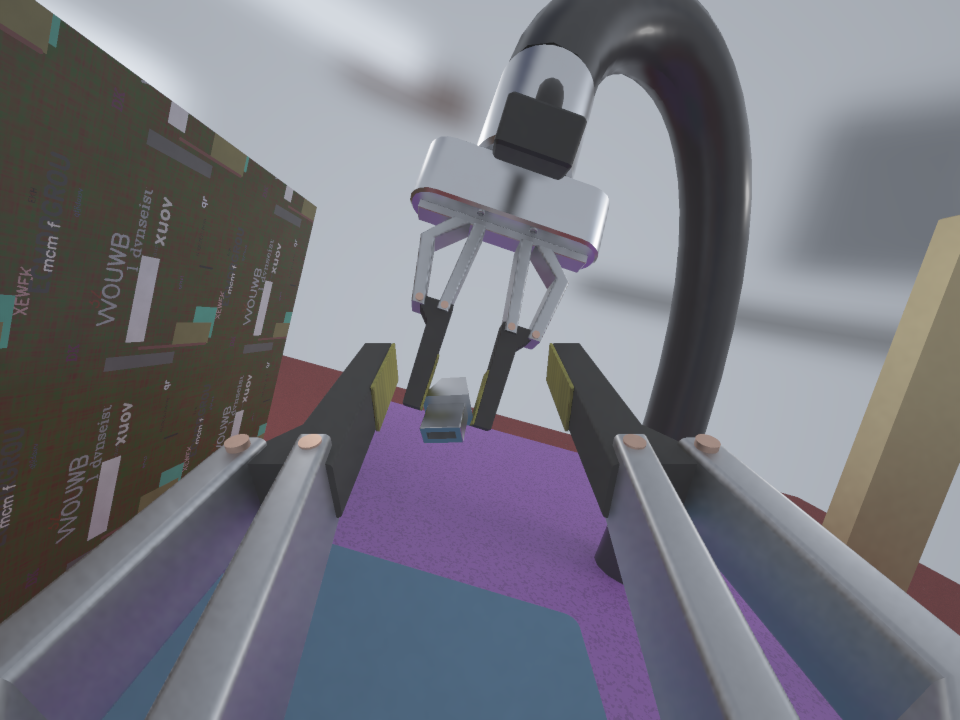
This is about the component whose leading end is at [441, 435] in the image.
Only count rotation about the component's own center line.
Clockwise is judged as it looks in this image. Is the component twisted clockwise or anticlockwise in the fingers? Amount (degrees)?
25° anticlockwise

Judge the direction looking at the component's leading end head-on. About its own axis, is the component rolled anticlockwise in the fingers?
Yes

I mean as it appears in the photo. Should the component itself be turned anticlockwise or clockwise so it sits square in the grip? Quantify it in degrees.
25° clockwise
